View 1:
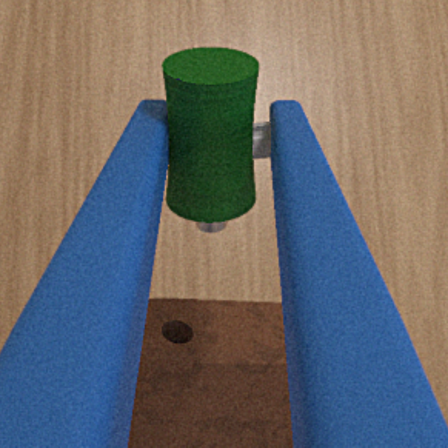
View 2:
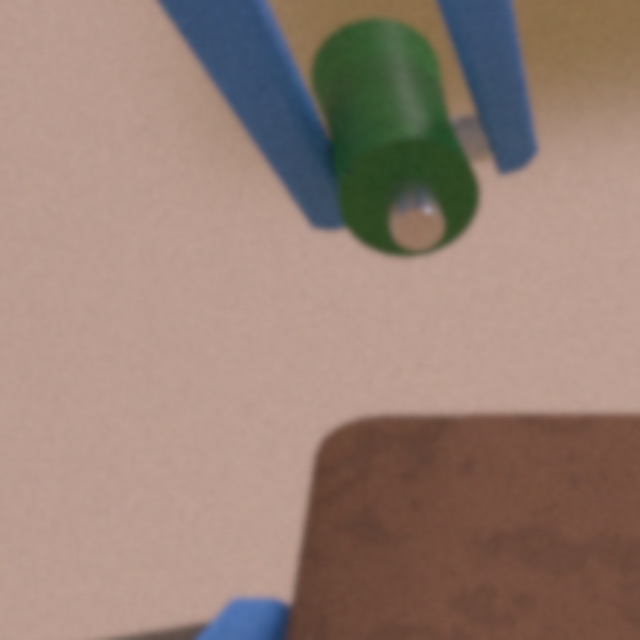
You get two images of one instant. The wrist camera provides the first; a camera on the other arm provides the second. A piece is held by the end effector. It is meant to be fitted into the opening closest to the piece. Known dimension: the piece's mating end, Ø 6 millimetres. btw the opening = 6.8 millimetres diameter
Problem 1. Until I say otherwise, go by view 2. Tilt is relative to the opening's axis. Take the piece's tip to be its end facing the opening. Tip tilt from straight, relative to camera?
5° toward the camera.

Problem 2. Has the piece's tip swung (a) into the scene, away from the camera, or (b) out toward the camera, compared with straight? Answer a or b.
b

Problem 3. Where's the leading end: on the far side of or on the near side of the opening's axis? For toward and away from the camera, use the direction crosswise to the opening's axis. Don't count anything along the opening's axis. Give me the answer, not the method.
near side
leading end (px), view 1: (211, 224)
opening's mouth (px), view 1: (177, 331)
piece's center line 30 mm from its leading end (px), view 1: (211, 78)
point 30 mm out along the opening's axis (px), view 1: (213, 211)
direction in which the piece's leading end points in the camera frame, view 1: [-0.05, 0.92, 0.40]
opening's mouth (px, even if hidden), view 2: (413, 449)
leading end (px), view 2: (418, 230)
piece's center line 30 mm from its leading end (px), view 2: (379, 88)
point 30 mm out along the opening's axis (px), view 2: (433, 258)
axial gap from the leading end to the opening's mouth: 30.1 mm
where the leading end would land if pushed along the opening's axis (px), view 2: (396, 421)
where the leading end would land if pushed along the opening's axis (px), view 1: (174, 346)
